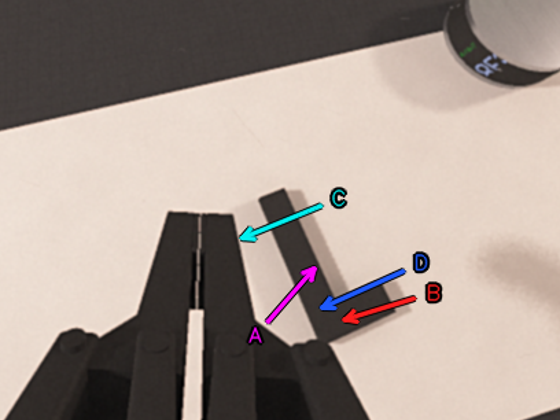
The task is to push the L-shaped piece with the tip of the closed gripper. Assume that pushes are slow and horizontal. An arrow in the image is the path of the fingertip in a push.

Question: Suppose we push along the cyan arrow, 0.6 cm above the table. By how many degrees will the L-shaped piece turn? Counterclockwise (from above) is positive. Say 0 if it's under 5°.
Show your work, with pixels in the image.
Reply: The push goes from [320, 205] to [242, 238].
In the image, it goes mostly left.
The center of mass is at [316, 272].
The push's line passes above the center of mass.
Pushing left, above the center of mass, turns it counterclockwise.
Answer: 49
